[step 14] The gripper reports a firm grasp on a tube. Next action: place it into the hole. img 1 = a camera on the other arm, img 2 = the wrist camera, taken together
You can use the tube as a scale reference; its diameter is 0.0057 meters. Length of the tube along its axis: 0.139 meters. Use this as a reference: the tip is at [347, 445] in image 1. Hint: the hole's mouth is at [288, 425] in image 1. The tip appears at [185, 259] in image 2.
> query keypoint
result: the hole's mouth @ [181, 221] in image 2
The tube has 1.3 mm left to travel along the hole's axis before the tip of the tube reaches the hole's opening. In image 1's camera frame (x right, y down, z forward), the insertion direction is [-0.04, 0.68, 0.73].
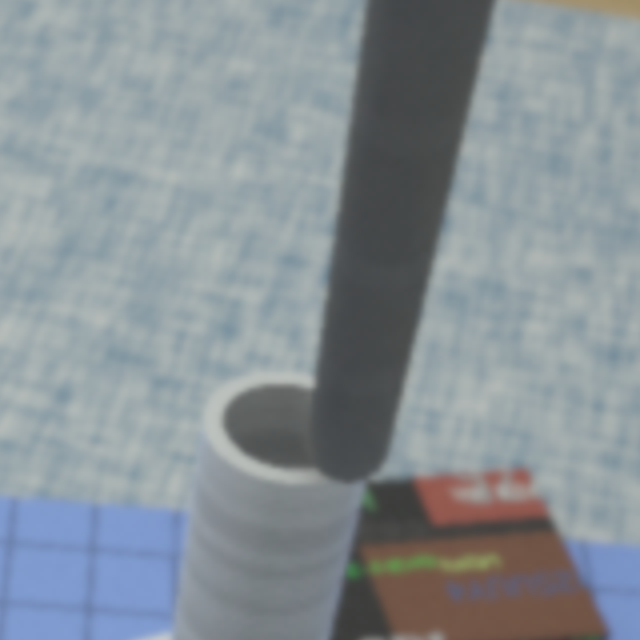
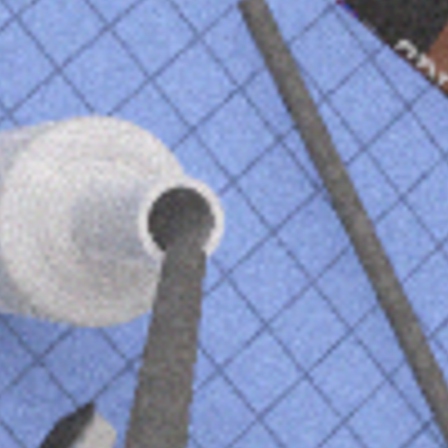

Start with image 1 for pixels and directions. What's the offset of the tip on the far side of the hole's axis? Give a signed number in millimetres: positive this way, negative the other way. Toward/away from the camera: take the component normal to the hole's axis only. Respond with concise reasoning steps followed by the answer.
Image 1: tip at [347, 445], hole at [288, 425]
Image 2: tip at [185, 259], hole at [181, 221]
Let g be the gap along the axis, d the offset away from image 1's camera, and s the offset to the right in image 1
s ≈ 4.2 mm
In image 1 it looks -0.6 mm out along the axis: 0.77 g + 0.64 d - 0.01 s = -0.6
In image 2 it looks 0.5 mm out along the axis: 0.33 g + 0.81 d + 0.49 s = 0.5
Solving: g = 1.3 mm, d = -2.5 mm
So: -2.5
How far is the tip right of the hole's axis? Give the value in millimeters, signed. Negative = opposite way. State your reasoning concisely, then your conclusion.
Tip at [347, 445], hole at [288, 425]
Gap along the axis ≈ 1.3 mm
Pushed straight in, it lands at [344, 459]
Its miss has a component of 61.3 px right
Scale that way ≈ 14.59 px/mm
Offset = 61.3 / 14.59 = 4.2 mm
So: 4.2
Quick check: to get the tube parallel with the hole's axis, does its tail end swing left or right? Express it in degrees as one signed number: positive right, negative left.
1
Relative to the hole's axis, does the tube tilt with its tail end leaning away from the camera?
No
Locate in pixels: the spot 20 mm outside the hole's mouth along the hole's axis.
[335, 178]
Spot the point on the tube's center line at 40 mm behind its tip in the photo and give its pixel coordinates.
[416, 75]
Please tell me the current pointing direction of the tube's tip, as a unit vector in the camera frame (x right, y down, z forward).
[0.08, 0.35, 0.94]
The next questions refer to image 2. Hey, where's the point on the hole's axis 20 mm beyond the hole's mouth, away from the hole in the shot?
[235, 222]
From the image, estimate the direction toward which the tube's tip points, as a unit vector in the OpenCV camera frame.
[0.02, -0.24, 0.97]
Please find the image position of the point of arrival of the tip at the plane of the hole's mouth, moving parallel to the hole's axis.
[181, 258]
